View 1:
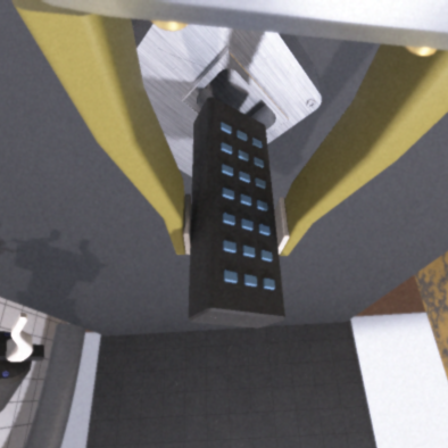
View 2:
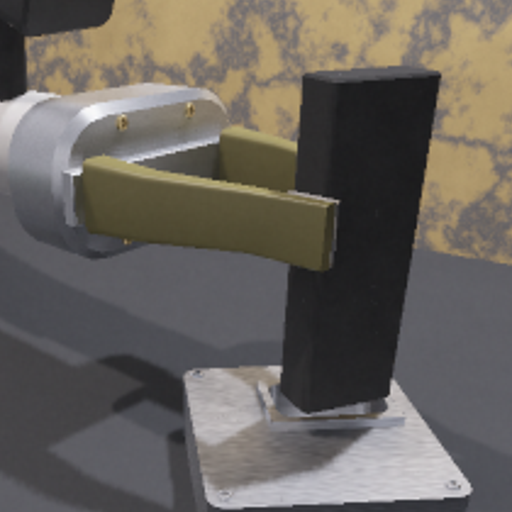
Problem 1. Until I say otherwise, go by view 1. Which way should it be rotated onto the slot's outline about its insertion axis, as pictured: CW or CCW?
CW

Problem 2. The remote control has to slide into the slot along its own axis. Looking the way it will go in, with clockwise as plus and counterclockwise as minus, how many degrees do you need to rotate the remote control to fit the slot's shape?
+16°

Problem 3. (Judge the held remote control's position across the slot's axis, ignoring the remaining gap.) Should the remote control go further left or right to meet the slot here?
right

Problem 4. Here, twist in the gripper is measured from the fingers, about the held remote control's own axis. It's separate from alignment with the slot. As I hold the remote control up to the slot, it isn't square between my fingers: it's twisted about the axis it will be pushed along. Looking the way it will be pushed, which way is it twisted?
Clockwise

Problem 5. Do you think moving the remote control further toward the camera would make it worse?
No

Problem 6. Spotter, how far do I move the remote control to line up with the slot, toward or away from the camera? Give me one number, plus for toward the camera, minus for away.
+4.1 mm

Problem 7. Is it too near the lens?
No
